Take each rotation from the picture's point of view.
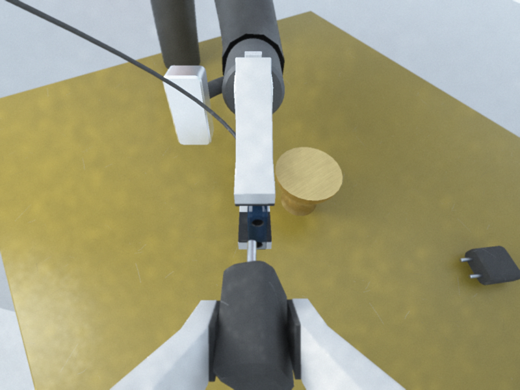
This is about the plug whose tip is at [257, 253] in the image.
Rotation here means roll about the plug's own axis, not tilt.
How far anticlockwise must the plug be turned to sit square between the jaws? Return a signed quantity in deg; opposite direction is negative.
-16

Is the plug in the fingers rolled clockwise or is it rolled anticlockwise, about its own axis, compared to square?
Anticlockwise
